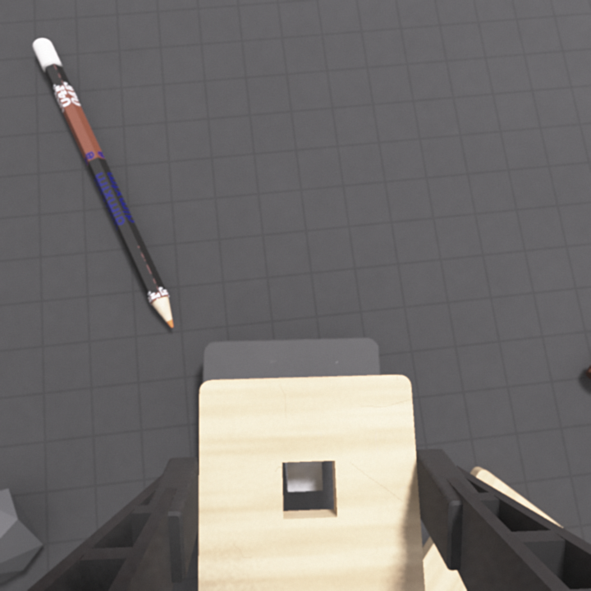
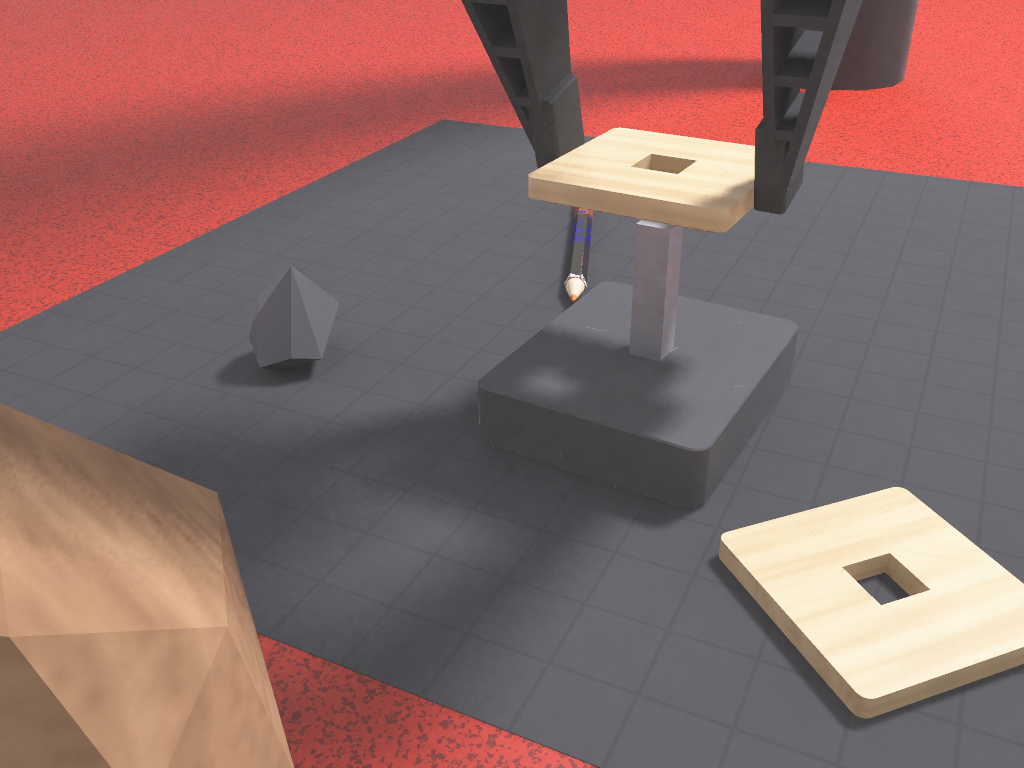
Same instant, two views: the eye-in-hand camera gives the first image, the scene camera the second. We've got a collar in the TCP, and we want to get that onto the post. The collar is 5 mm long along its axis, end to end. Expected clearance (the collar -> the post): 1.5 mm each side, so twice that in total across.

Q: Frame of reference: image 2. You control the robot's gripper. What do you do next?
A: It's lined up and straight, so guide it straight on.
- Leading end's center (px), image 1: (307, 483)
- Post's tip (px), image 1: (304, 472)
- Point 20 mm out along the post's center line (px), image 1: (311, 497)
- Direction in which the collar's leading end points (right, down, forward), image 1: [-0.03, 0.16, 0.99]
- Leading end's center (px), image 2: (662, 185)
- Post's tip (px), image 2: (660, 221)
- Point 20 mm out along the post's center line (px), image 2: (666, 134)
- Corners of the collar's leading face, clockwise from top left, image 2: (524, 198), (615, 146), (792, 172), (723, 235)
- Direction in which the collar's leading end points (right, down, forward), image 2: [0.01, 0.87, 0.50]
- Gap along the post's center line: 8.6 mm
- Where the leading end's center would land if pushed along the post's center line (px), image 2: (660, 221)
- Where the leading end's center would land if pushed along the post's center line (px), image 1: (304, 473)
